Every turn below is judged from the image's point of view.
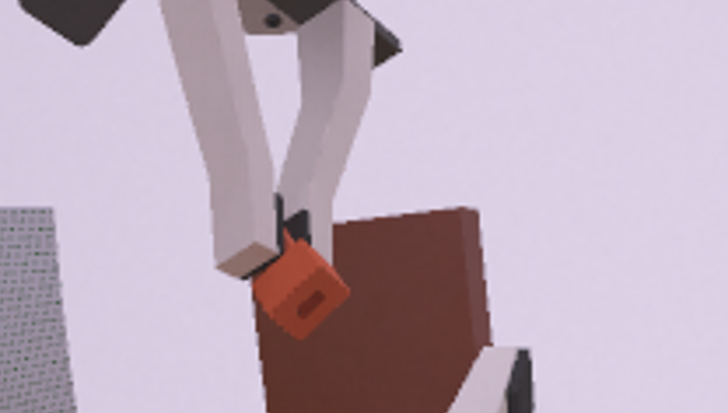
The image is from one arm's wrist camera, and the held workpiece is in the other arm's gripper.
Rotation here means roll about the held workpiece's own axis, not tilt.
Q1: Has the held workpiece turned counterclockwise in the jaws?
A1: no
